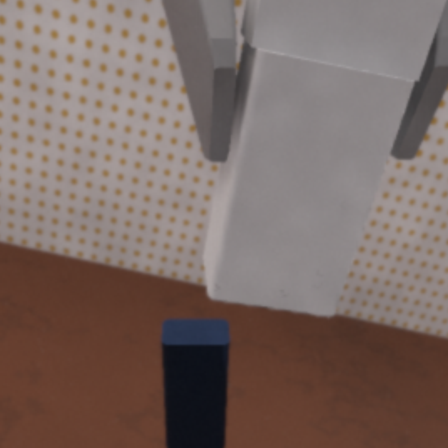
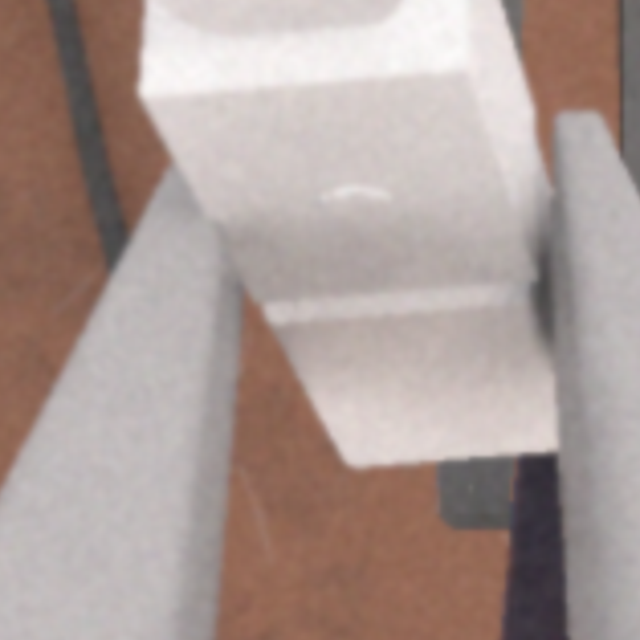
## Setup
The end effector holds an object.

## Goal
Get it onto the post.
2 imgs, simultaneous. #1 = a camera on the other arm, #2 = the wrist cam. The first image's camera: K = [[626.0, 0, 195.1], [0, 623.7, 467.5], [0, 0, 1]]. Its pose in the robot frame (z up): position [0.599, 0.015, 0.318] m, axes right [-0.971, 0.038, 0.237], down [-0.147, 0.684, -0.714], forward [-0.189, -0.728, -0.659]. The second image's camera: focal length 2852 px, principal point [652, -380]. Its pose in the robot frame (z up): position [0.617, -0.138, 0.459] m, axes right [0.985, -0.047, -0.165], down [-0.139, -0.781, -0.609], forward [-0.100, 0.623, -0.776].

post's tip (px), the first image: [195, 331]
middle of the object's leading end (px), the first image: [265, 286]
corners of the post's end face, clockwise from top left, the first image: [162, 318], [228, 318], [230, 344], [160, 344]
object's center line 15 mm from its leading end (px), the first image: [298, 159]
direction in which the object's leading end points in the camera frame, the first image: [-0.17, 0.75, 0.63]
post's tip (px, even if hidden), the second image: [590, 366]
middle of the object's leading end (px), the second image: [461, 361]
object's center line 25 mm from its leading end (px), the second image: [396, 205]
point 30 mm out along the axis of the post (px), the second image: [618, 156]
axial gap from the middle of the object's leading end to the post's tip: 5.3 mm
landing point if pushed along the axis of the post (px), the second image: [459, 394]
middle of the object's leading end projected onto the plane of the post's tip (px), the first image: [262, 323]
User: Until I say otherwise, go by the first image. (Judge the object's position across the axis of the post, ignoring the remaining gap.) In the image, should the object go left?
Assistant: Yes
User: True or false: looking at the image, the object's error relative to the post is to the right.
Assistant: True
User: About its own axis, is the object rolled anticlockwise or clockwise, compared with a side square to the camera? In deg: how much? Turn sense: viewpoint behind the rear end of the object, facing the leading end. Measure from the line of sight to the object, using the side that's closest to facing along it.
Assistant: 13° anticlockwise
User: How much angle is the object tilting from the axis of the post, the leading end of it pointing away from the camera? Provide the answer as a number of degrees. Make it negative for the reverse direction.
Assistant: -4
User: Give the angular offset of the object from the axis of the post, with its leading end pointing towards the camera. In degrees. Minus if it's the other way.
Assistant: 4
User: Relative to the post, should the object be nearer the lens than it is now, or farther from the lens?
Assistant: Nearer
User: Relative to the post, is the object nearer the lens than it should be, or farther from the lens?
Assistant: Farther
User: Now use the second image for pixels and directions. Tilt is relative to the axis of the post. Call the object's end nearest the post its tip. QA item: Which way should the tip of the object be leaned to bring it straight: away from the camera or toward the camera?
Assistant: The tip should be leaned 4° toward the camera.
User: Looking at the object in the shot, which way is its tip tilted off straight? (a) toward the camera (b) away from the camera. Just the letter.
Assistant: b
